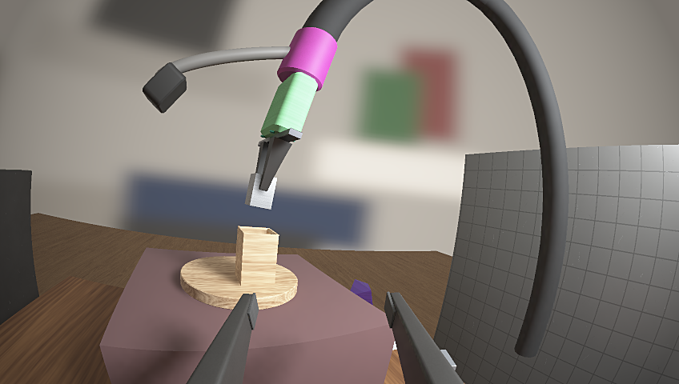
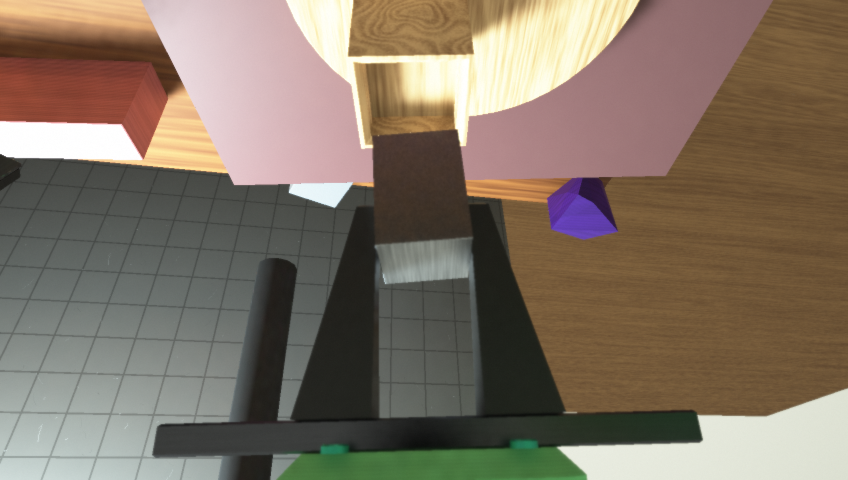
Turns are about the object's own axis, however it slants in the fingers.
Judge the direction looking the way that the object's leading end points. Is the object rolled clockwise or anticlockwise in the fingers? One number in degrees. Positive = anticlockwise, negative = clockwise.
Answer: 2

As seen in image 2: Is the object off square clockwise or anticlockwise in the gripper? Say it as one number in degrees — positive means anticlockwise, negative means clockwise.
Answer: 2
